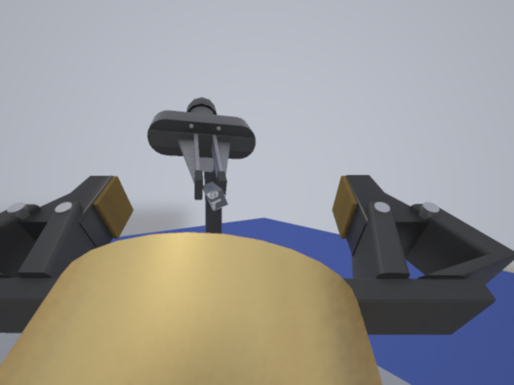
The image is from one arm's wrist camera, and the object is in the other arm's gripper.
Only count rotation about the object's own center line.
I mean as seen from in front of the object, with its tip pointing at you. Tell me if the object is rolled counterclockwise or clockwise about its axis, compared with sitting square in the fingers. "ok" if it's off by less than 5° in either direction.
Counterclockwise

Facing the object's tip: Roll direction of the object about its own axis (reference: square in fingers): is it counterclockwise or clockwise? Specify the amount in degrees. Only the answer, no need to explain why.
24° counterclockwise
